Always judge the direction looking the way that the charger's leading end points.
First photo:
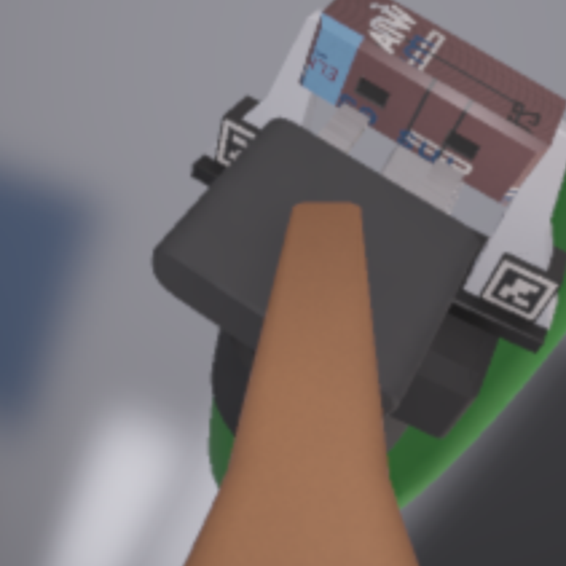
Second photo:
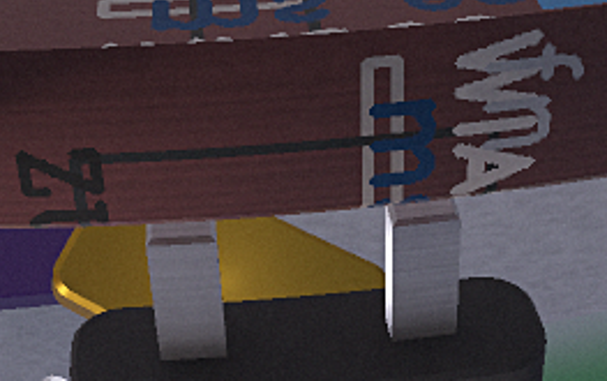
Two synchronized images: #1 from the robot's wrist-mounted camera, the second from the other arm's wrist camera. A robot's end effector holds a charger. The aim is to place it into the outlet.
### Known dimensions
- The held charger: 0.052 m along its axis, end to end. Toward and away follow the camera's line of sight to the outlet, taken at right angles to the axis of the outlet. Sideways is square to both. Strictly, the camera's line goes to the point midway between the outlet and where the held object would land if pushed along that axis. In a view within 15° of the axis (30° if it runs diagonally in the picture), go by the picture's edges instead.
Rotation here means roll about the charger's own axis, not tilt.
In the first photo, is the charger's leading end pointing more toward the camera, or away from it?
away
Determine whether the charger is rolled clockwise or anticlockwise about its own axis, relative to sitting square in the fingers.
clockwise
